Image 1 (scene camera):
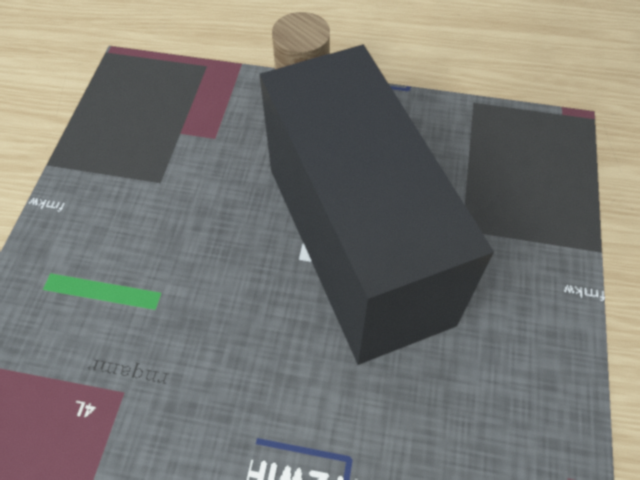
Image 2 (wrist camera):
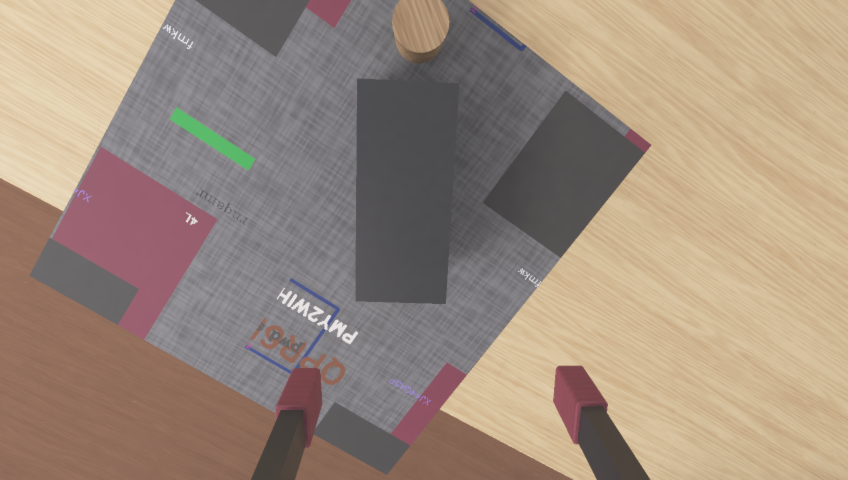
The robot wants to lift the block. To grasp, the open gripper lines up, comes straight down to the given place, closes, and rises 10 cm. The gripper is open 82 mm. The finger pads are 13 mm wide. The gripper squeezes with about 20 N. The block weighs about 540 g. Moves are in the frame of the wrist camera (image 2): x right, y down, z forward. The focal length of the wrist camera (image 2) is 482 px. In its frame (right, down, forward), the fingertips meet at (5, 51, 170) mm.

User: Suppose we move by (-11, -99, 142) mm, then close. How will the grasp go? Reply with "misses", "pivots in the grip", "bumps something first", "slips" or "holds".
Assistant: holds

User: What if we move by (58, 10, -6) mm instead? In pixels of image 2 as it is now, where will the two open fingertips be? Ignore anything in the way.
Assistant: (490, 421) and (728, 418)

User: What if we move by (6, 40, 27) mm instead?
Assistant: (350, 466) and (550, 463)

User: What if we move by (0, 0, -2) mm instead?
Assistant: (320, 389) and (555, 386)

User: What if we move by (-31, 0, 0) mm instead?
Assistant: (232, 387) and (465, 384)

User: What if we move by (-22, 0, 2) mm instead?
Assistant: (261, 385) and (490, 382)

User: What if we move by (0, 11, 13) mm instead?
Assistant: (328, 405) and (545, 402)

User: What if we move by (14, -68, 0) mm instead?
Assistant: (362, 191) and (594, 191)

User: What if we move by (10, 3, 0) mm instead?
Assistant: (350, 394) and (581, 392)
